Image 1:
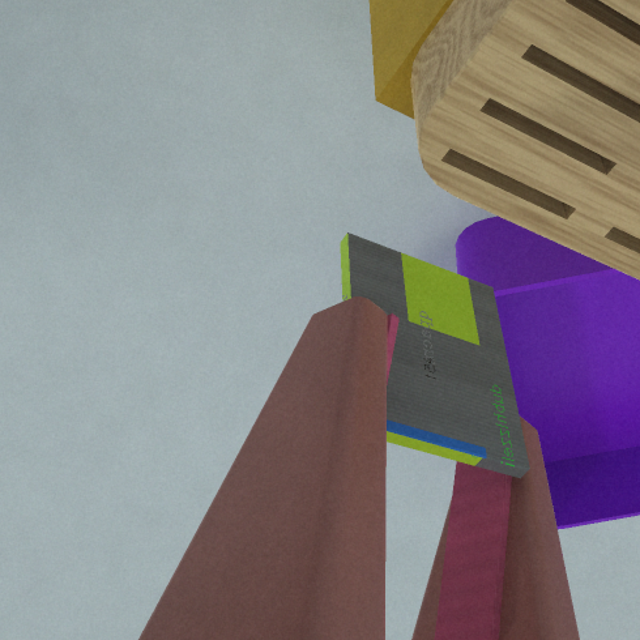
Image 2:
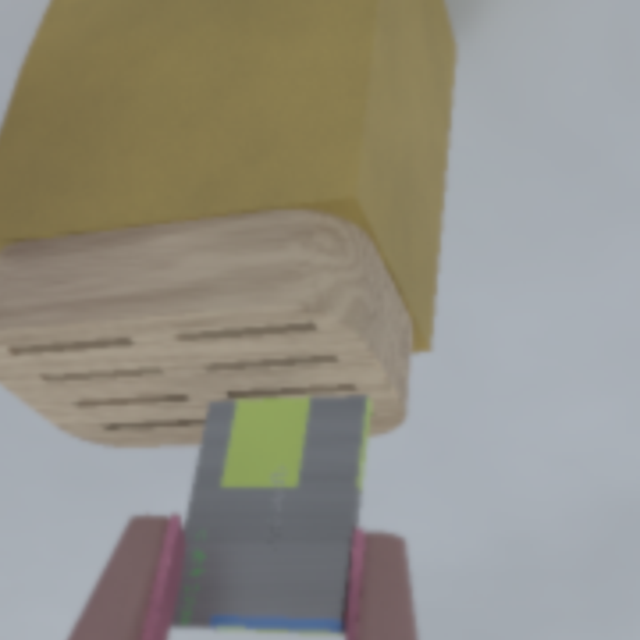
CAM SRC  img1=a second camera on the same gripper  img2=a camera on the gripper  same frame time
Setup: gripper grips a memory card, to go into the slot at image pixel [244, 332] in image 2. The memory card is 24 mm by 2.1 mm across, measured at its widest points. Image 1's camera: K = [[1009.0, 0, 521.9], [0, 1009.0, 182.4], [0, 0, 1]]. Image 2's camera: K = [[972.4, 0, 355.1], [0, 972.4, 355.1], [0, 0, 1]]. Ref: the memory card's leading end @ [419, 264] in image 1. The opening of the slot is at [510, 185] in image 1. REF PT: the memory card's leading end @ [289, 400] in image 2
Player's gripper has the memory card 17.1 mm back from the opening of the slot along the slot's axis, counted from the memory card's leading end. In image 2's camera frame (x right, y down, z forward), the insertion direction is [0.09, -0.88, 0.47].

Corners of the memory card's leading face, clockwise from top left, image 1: [347, 231], [492, 286], [484, 295], [340, 241]
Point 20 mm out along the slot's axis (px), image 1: [530, 272]
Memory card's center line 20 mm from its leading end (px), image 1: [433, 373]
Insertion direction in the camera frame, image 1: [-0.15, -0.62, 0.77]
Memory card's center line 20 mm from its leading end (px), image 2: [267, 537]
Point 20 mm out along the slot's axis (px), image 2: [225, 447]
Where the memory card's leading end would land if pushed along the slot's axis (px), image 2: [303, 298]
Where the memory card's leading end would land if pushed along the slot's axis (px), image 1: [411, 189]
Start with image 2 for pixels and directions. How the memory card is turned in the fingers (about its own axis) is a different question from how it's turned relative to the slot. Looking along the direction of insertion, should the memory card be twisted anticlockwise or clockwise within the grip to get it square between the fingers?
clockwise
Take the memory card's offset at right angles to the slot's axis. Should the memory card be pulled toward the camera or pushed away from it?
pushed
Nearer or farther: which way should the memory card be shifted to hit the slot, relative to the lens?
Farther
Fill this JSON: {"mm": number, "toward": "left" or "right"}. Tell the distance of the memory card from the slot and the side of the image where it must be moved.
{"mm": 8, "toward": "left"}
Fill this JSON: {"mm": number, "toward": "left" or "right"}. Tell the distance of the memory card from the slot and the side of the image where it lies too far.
{"mm": 8, "toward": "right"}
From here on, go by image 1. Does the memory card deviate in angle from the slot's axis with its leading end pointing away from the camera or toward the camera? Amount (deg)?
Toward, 1°
